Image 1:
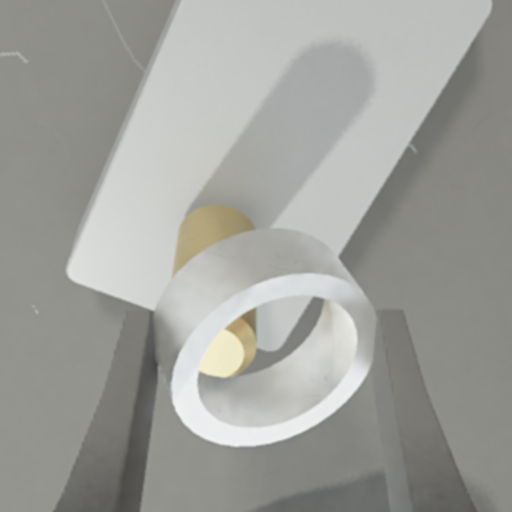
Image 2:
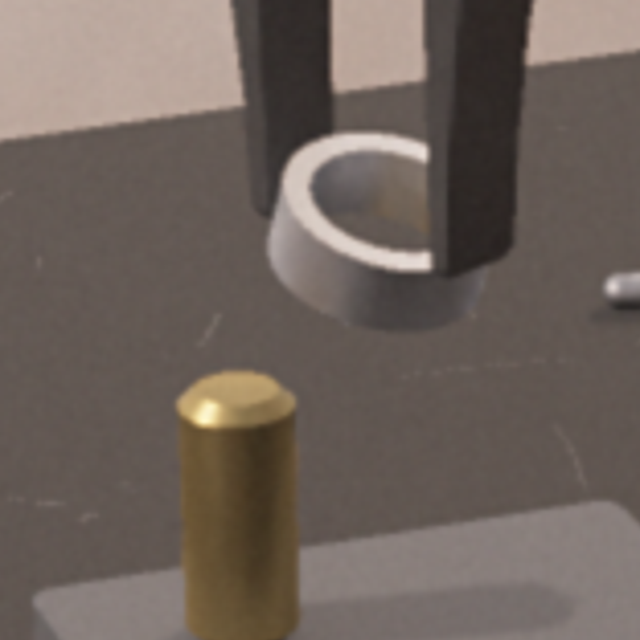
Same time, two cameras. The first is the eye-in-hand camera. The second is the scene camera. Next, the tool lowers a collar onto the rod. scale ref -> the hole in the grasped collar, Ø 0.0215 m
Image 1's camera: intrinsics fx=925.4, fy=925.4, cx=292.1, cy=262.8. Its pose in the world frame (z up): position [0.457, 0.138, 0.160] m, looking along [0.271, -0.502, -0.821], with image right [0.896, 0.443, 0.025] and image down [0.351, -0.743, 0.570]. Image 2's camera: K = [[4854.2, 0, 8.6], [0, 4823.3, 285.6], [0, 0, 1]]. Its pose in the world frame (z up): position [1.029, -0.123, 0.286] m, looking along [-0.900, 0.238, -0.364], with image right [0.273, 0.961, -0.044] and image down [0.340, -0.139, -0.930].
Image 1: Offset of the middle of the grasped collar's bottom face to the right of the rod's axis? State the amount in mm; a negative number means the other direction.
5.8

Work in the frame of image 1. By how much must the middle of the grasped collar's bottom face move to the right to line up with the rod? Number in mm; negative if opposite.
-5.8

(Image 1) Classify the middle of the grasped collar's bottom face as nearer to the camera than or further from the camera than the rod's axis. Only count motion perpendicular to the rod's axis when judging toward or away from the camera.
nearer

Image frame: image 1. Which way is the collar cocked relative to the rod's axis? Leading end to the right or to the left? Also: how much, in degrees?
left, 20 degrees

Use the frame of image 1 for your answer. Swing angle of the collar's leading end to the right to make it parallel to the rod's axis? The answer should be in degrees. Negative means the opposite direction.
20

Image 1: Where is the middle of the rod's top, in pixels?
(208, 353)

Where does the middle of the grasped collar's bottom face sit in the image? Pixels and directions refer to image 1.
(251, 314)

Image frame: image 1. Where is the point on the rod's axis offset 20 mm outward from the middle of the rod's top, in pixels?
(201, 447)

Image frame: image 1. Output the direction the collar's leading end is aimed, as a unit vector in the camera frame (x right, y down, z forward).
[-0.37, -0.56, 0.74]

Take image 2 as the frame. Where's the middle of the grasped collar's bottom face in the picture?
(374, 265)

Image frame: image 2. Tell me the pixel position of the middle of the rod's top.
(236, 389)

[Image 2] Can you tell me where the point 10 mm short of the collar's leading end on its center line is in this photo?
(391, 203)

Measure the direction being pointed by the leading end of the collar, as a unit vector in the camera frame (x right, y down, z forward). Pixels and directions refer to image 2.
[-0.16, 0.78, 0.61]

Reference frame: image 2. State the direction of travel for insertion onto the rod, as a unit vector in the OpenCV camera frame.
[0.04, 0.93, 0.36]

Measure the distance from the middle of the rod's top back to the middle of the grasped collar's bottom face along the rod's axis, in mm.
13.5 mm

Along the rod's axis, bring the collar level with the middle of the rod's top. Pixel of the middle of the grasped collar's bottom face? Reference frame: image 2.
(376, 363)

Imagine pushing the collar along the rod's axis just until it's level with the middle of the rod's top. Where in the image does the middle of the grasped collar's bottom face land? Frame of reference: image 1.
(252, 257)
